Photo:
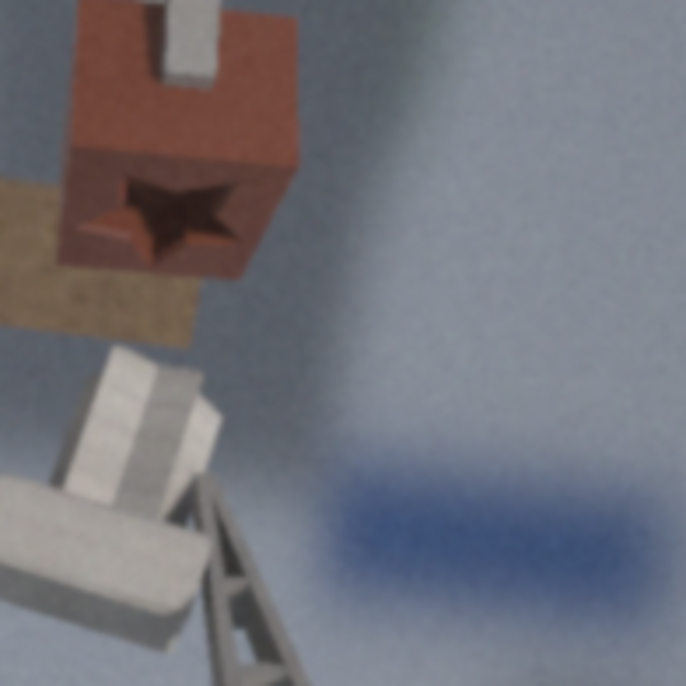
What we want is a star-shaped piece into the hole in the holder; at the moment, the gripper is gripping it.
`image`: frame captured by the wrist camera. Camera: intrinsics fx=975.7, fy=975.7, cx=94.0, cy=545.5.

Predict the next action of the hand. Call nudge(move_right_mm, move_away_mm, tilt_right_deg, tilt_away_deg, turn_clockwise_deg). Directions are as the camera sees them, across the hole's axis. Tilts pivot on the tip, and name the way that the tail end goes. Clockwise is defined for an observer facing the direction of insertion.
nudge(0.7, 1.9, 16, 4, 6)
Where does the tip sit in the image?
x=157, y=380
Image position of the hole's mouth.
x=165, y=221
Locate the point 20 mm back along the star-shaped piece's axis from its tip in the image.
x=114, y=506
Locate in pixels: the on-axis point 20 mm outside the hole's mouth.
x=162, y=344
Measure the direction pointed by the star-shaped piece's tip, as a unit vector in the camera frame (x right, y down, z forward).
[0.31, -0.92, 0.25]
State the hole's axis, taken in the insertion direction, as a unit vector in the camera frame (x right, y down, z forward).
[0.04, -0.98, 0.22]
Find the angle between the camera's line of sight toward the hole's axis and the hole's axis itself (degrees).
59 degrees
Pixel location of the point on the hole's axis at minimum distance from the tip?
x=161, y=385
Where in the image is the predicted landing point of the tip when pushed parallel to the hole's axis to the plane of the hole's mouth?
x=161, y=214
